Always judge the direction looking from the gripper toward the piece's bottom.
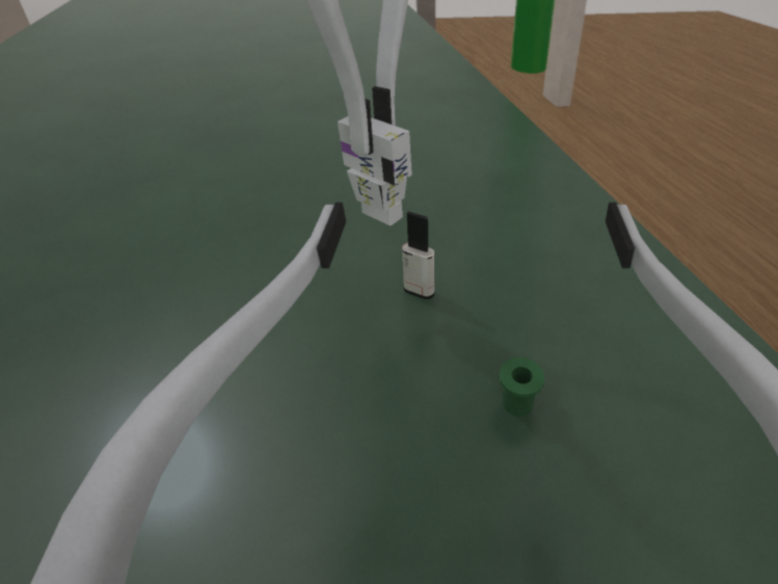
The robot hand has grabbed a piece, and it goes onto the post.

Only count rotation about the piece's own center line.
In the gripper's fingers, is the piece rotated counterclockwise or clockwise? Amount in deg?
9° clockwise
